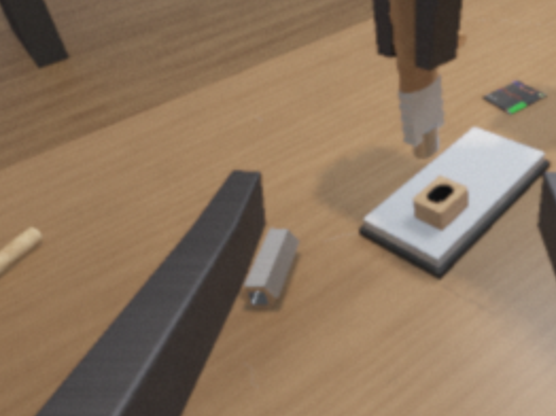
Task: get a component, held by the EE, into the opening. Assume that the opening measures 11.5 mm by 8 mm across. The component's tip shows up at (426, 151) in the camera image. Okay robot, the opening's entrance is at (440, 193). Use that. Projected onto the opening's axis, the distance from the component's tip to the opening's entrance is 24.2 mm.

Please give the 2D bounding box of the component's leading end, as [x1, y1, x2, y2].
[413, 143, 438, 159]
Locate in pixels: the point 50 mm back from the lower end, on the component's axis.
(414, 28)
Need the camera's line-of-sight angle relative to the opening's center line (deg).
50°
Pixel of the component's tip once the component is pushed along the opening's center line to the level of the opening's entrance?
(431, 201)
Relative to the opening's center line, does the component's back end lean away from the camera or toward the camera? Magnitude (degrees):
0°
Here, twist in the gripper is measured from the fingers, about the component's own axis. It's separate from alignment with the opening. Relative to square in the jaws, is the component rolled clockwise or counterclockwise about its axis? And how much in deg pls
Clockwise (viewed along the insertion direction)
Unclear from this view: somewhere between 17° clockwise and 11° counterclockwise. I'd look again from closer, or from another side.
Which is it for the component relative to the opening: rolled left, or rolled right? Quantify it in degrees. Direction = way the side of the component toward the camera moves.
Hard to tell from this view: somewhere between 16° left and 11° right. I'd look again from closer, or from another side.
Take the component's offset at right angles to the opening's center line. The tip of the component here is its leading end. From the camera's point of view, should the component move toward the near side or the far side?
Toward the far side.
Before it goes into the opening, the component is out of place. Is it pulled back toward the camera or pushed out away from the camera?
Pulled back
